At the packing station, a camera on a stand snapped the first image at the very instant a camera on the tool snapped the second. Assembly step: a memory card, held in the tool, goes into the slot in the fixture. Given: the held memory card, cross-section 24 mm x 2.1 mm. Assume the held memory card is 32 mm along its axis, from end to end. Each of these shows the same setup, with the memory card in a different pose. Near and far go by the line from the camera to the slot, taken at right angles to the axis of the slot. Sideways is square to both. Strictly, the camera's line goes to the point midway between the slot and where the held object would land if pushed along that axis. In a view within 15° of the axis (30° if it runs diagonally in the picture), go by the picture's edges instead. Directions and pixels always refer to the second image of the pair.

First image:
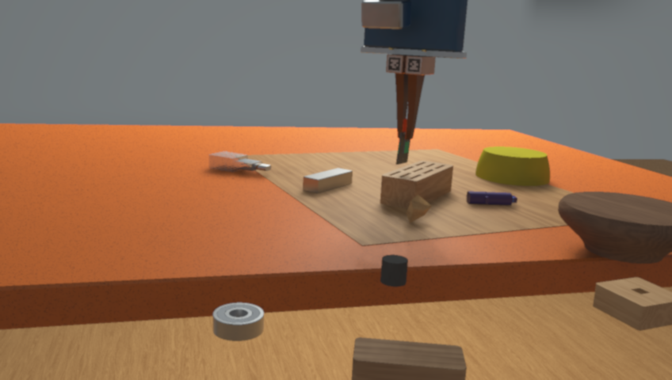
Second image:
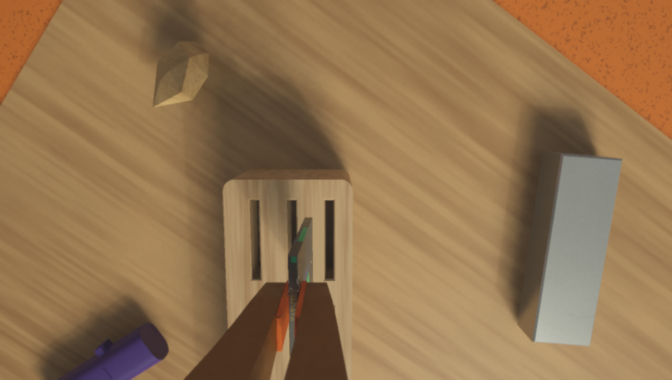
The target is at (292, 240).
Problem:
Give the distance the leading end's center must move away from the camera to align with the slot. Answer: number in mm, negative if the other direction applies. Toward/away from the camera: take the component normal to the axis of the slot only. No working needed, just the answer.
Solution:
-0.8

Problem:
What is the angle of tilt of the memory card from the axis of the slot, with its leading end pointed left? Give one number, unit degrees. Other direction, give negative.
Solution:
-1.8

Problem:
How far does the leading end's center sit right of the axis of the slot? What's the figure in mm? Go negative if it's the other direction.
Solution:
6.2
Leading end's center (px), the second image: (309, 258)

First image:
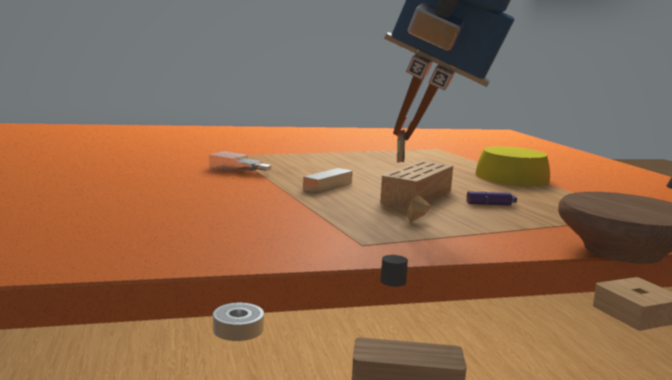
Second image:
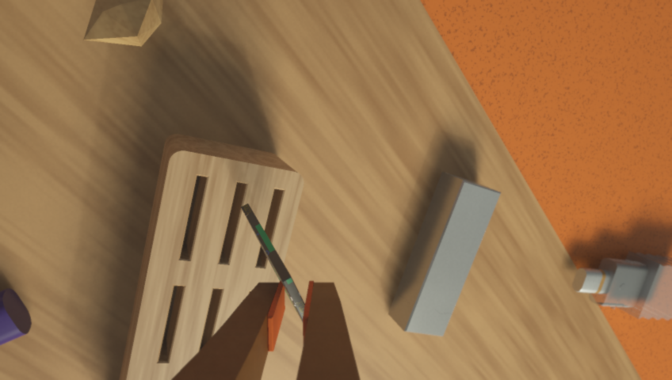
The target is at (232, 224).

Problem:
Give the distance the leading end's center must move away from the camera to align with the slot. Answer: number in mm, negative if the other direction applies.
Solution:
-2.7

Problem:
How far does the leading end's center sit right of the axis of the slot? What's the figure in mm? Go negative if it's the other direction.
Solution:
4.9
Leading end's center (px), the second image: (261, 237)

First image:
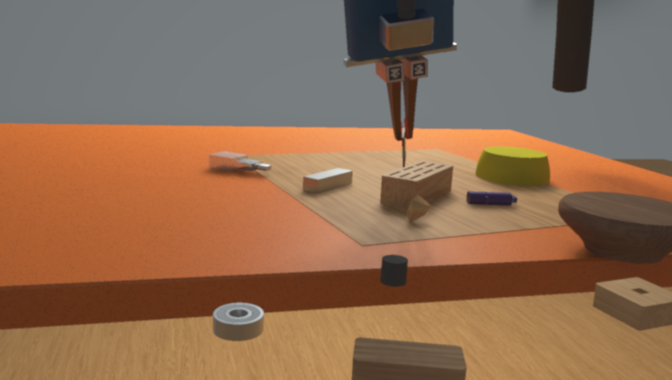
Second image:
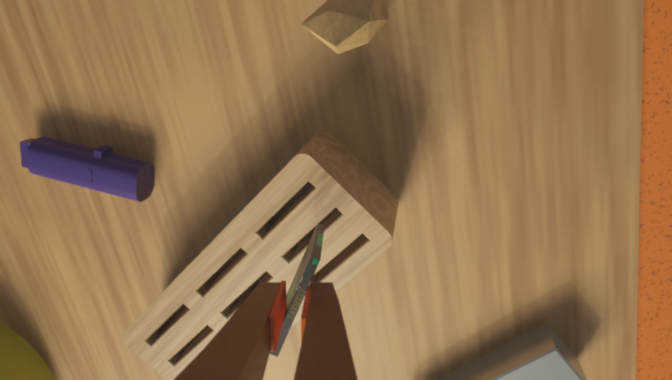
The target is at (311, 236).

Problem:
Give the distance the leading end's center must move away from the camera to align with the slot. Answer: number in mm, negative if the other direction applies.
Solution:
-1.4

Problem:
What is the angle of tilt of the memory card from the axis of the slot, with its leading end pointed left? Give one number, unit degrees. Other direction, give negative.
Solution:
4.2

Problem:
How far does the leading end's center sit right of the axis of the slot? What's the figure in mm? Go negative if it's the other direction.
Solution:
1.8
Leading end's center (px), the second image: (304, 262)

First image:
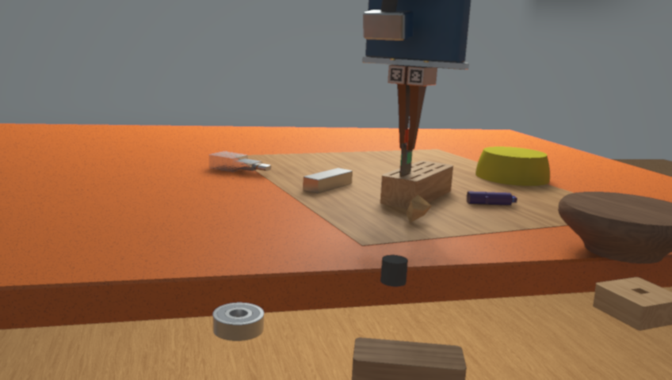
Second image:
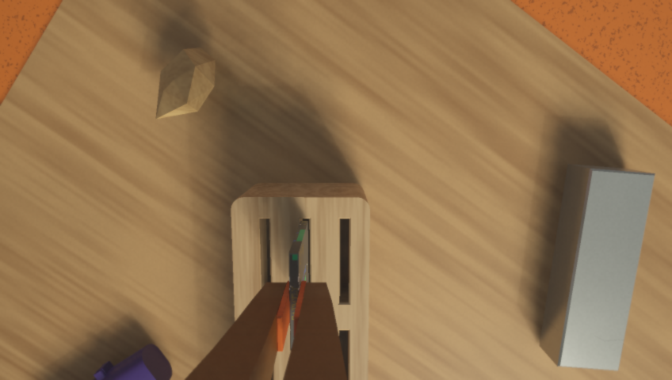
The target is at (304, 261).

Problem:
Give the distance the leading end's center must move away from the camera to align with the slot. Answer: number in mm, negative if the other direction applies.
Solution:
0.0

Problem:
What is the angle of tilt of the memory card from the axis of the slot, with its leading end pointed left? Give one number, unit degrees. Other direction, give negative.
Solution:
0.0

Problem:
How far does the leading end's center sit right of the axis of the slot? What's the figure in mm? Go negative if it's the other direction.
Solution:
0.0
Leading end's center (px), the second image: (304, 262)
